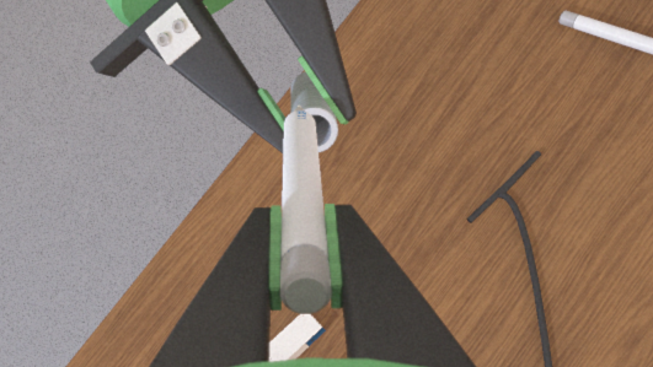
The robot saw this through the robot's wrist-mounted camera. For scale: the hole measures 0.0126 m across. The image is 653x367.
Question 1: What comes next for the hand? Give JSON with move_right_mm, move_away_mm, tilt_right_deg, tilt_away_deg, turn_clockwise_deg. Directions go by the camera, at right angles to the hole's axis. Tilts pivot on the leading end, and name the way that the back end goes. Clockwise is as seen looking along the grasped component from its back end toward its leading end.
{"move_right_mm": 4.9, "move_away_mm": 11.7, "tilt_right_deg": 0, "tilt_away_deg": 0, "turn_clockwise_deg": 0}
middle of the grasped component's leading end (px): [299, 106]
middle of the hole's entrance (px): [314, 131]
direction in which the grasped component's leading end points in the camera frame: [-0.02, -0.50, 0.87]
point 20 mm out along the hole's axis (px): [316, 150]
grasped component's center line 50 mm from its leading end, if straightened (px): [301, 159]
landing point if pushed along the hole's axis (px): [298, 100]
